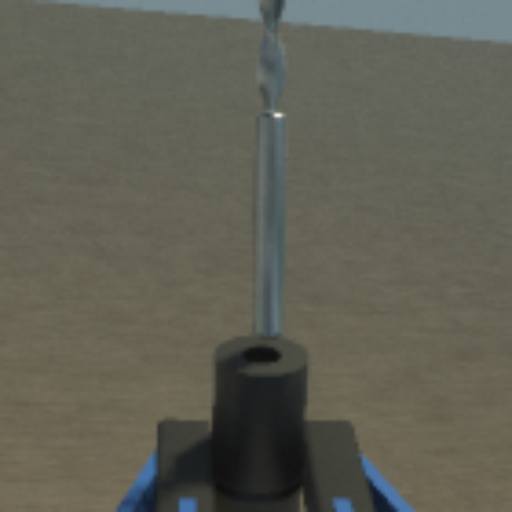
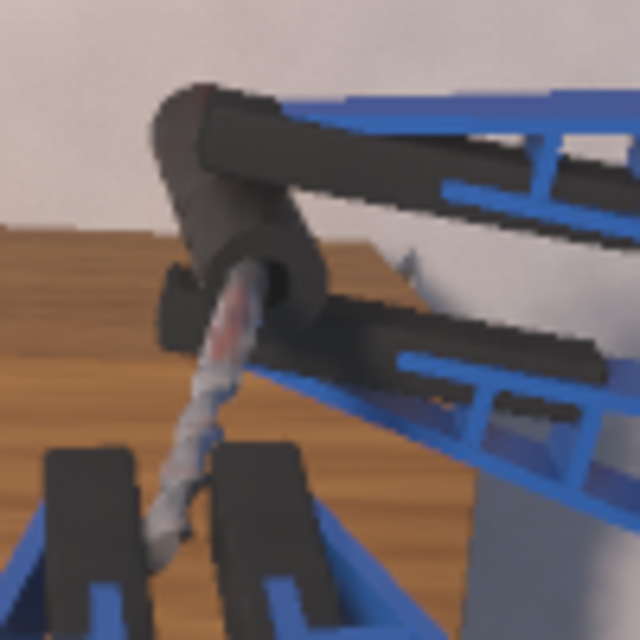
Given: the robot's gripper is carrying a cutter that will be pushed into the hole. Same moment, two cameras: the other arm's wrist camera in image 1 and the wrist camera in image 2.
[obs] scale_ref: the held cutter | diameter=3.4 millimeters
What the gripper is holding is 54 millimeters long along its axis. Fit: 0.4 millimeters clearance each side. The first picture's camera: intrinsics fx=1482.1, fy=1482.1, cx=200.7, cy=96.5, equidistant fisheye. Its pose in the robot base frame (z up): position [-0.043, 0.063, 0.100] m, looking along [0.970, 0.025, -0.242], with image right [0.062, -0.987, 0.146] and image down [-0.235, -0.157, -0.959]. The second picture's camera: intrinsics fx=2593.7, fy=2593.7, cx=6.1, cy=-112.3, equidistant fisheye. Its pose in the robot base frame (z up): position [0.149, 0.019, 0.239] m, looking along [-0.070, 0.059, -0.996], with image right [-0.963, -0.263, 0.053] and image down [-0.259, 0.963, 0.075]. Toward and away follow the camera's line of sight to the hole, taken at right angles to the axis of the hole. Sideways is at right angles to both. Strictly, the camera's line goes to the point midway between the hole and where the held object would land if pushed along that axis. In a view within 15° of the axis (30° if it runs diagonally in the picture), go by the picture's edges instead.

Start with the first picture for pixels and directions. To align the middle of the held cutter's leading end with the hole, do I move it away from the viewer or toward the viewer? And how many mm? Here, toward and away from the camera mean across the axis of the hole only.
1.9 mm toward
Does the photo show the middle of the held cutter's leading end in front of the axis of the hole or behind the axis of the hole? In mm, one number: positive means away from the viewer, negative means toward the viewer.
1.9
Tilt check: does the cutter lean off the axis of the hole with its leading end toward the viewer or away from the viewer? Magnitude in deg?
14° toward
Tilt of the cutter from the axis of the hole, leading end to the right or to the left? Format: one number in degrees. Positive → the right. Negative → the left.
2
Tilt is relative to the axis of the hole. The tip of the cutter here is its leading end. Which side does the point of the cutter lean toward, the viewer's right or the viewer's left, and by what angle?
The viewer's right, 2°
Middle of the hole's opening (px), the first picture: [261, 354]
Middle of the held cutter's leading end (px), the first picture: [268, 335]
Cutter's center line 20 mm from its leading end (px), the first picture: [270, 154]
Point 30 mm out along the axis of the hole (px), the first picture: [272, 89]
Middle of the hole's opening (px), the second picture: [266, 285]
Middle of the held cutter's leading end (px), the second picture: [249, 278]
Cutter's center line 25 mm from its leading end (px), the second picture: [215, 386]
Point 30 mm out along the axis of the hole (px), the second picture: [328, 431]
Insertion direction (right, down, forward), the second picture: [-0.05, -0.20, 0.98]
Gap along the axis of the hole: 1.4 mm
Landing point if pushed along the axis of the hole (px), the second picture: [246, 272]
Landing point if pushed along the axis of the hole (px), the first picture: [267, 347]
